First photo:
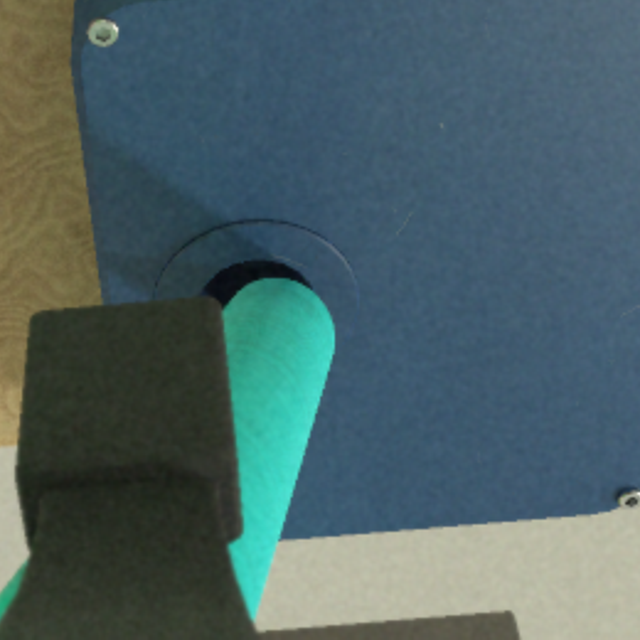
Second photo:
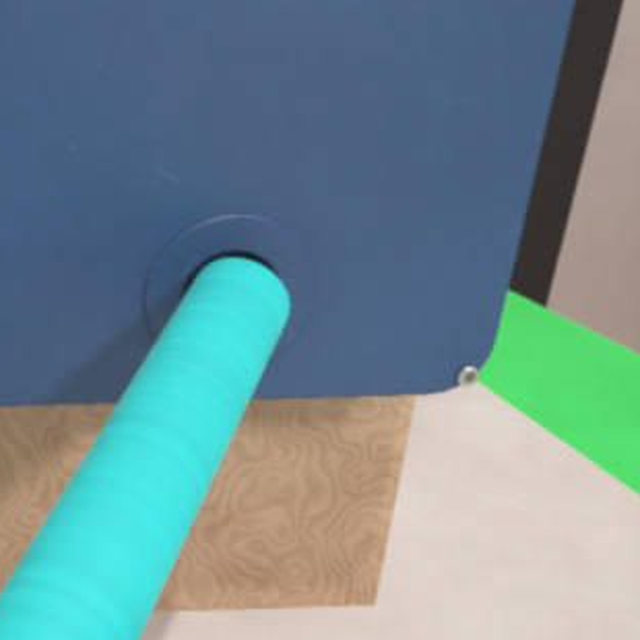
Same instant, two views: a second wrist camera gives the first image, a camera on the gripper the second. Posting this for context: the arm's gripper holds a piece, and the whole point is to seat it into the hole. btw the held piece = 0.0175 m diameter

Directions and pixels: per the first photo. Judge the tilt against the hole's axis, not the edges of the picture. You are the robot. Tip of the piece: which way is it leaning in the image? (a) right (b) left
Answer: a

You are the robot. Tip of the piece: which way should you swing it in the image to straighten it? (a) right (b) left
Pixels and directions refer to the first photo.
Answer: b

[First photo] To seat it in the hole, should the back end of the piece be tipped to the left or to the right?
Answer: right

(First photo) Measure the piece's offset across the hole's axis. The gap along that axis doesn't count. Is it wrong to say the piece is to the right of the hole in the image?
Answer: No

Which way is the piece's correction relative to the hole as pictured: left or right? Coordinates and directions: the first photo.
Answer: Left

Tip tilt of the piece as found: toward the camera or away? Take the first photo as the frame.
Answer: As found, the tip is tilted 31° away from the camera.
